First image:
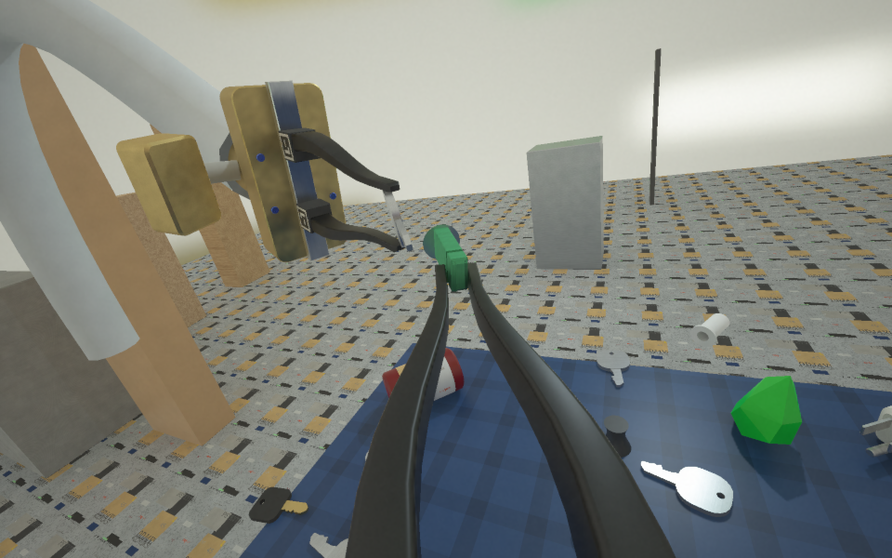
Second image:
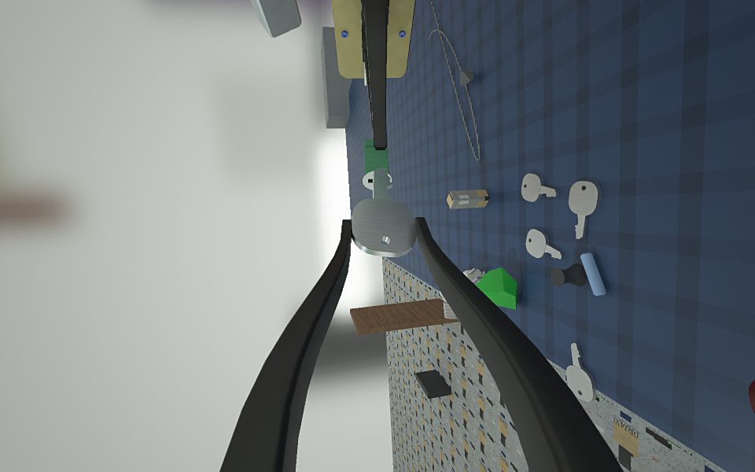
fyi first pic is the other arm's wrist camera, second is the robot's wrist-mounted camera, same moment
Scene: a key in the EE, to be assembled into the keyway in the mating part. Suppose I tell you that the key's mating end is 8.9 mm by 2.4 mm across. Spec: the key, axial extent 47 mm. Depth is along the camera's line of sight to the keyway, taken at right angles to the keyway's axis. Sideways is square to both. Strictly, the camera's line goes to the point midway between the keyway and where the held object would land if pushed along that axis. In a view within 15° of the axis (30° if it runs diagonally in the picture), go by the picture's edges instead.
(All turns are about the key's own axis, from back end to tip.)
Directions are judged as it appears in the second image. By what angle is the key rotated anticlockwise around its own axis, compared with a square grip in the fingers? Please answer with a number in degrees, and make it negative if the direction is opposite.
-11
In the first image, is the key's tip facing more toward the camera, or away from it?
toward
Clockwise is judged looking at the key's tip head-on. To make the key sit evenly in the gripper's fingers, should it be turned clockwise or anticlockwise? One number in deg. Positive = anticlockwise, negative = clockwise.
-11
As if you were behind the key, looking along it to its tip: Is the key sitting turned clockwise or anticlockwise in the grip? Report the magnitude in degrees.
clockwise, 11°
